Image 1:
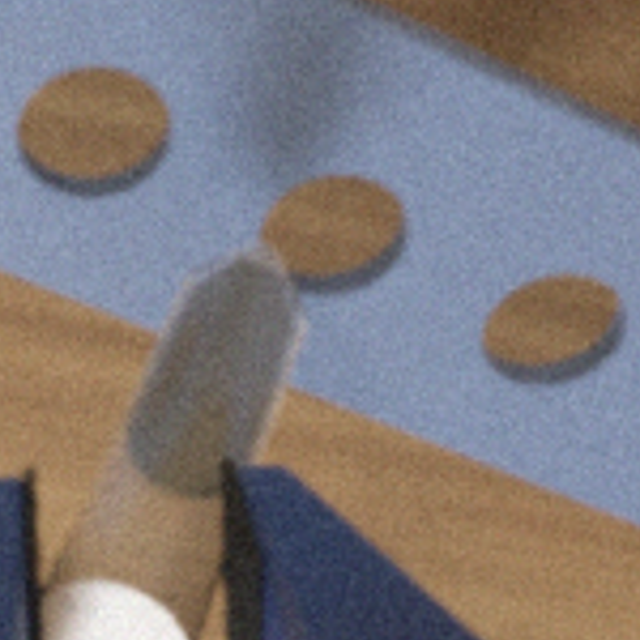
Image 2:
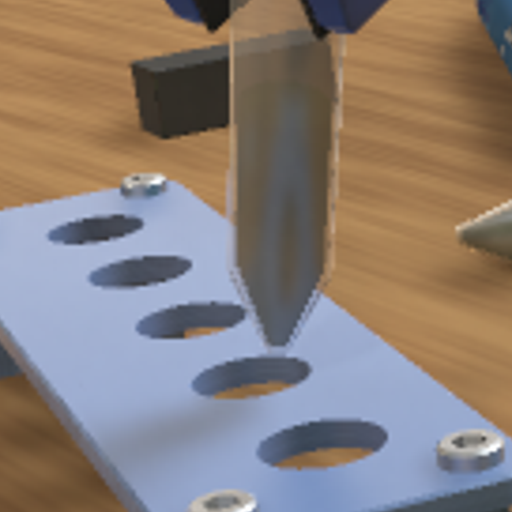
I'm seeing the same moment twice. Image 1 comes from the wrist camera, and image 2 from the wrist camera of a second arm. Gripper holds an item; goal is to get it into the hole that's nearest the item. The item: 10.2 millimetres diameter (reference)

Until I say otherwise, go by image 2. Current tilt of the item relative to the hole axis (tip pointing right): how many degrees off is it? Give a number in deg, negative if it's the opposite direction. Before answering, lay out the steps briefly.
Tip at (277, 347)
30 mm back along its center line: (286, 74)
If it were straight, that would be at (228, 42)
The difference has a component of 50.6 px right
At about 10.85 px/mm, that's 50.6 / 10.85 = 4.7 mm
Its rear end leans asin(4.7 / 30) = 9° that way, so its tip points left
Answer: -9
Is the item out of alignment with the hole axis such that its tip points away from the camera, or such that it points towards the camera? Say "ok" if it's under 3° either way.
Away
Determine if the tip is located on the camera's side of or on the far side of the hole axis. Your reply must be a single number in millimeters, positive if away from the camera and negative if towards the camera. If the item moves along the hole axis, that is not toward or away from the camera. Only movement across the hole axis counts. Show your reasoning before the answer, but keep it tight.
Image 2: tip at (277, 347), hole at (251, 376)
Image 1: tip at (264, 255), hole at (333, 236)
Let g be the gap along the axis, d the offset away from image 2's camera, and s the offset to the right in image 2
s ≈ 3.1 mm
In image 2 it looks 2.5 mm out along the axis: 0.95 g + 0.32 d = 2.5
In image 1 it looks -5.7 mm across the axis (right is positive): 0.51 d - 0.86 s = -5.7
Solving: g = 4.6 mm, d = -5.9 mm
Answer: -5.9
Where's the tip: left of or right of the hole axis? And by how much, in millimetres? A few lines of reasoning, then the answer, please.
Tip at (277, 347), hole at (251, 376)
Gap along the axis ≈ 4.8 mm
Pushed straight in, it lands at (284, 391)
Its miss has a component of 30.2 px right
Scale that way ≈ 9.77 px/mm
Offset = 30.2 / 9.77 = 3.1 mm
Answer: Right, 3.1 mm
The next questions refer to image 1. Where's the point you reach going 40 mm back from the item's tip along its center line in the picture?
(140, 567)
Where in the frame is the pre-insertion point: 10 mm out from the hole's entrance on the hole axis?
(352, 311)
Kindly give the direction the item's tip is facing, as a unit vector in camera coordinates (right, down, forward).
[0.31, -0.52, 0.79]
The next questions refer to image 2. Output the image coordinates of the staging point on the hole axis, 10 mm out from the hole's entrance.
(235, 283)
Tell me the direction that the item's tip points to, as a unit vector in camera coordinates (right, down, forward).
[-0.13, 0.71, 0.69]
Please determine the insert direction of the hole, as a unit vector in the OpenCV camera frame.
[0.09, 0.87, 0.48]
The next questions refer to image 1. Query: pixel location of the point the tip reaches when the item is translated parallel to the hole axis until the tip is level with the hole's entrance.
(257, 220)
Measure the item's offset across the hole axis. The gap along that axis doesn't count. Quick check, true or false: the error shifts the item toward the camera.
True
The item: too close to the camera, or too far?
Too close
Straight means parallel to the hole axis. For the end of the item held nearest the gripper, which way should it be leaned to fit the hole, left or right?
right
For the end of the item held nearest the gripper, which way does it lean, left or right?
left
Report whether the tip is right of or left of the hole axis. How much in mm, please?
Left, 5.9 mm
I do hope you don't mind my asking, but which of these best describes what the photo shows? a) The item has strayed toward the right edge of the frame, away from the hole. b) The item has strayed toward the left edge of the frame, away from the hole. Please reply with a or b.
b
